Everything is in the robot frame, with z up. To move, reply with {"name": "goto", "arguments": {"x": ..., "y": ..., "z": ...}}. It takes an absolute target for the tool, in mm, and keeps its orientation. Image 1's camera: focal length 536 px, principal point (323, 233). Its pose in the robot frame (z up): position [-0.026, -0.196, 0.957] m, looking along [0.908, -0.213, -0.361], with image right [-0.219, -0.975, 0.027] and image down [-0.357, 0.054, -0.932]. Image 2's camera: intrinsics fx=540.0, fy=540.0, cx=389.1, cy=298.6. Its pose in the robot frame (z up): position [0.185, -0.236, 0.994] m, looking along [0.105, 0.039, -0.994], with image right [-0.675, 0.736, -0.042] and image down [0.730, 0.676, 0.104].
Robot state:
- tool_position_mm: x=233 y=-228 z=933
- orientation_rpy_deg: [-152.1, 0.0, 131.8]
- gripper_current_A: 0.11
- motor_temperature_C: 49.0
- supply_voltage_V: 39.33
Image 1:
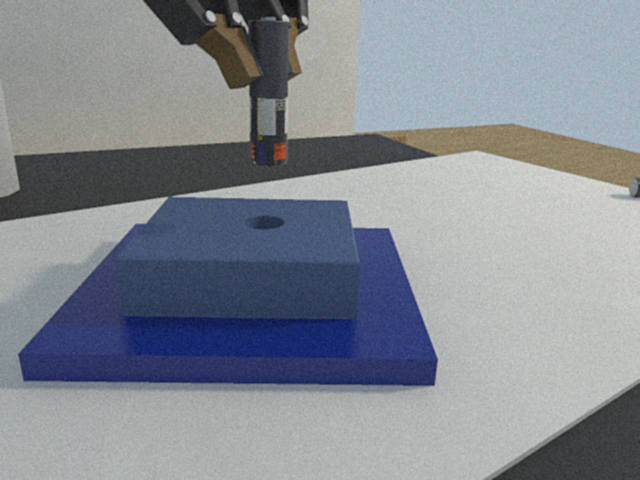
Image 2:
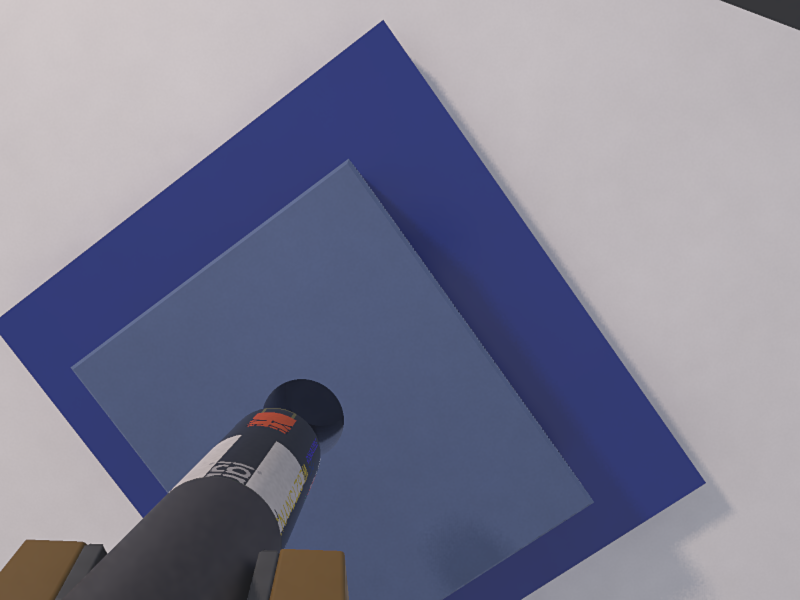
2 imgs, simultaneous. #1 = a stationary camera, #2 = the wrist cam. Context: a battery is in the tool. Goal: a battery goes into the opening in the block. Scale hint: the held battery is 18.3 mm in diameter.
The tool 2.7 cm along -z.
{"name": "goto", "arguments": {"x": 233, "y": -228, "z": 906}}
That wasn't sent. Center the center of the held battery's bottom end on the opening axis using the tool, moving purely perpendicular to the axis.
{"name": "goto", "arguments": {"x": 237, "y": -226, "z": 933}}
